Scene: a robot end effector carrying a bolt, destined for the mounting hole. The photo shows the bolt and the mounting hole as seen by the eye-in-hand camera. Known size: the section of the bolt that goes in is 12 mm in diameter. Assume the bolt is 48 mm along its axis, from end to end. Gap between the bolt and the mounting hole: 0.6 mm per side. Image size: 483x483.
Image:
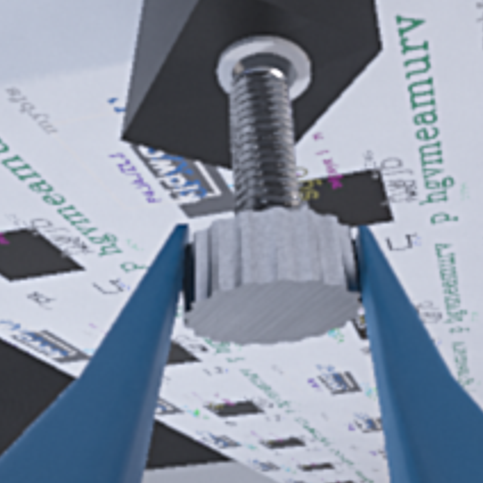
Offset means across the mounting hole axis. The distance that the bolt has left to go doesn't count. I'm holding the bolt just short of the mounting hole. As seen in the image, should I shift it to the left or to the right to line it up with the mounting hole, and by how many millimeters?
To the right, 1.1 mm
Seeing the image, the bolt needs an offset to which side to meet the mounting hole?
The right
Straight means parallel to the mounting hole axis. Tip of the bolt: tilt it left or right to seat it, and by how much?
Right by 3°
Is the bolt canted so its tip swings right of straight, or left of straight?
Left
